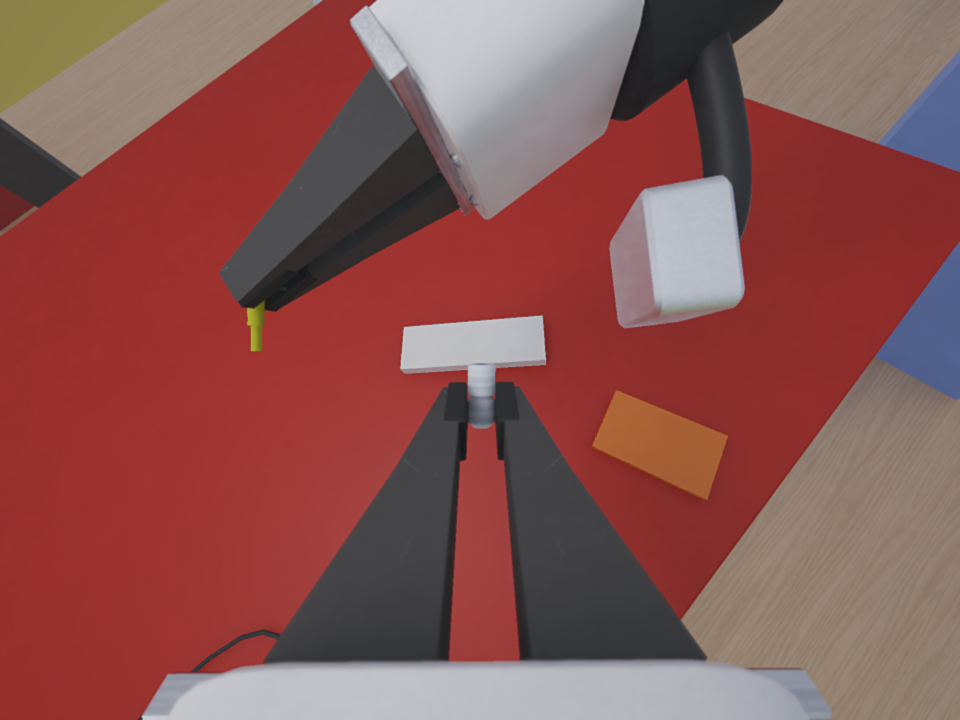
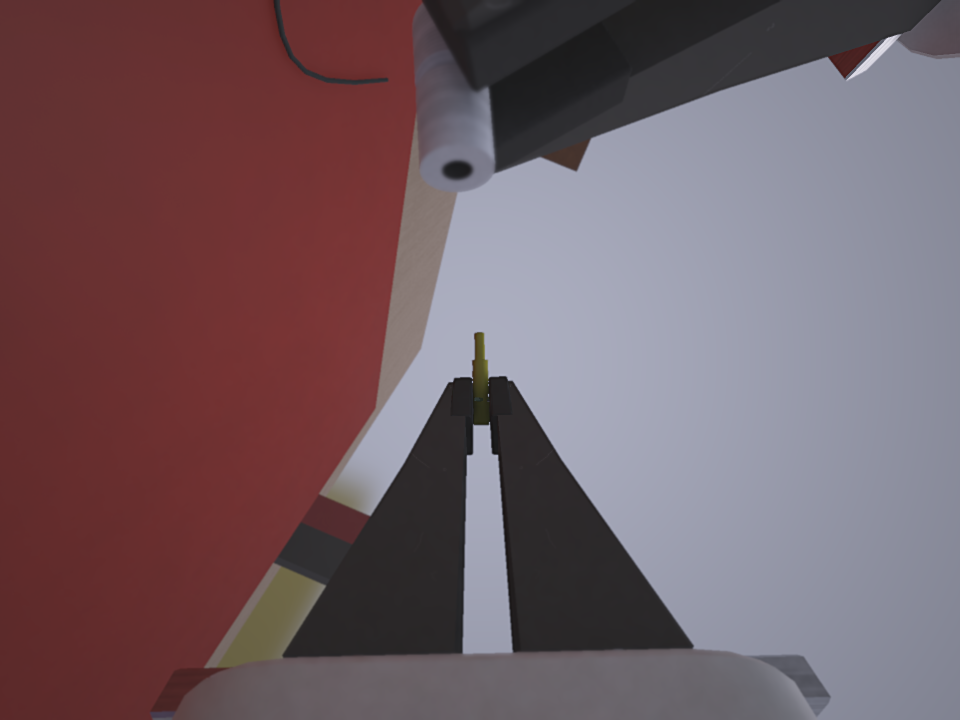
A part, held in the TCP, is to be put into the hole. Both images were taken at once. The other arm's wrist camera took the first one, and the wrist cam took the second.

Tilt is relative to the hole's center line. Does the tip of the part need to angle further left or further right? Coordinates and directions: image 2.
Further left
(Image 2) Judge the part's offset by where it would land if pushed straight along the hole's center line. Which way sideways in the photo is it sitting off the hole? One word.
right
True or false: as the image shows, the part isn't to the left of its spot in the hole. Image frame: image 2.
True
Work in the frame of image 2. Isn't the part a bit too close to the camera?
No
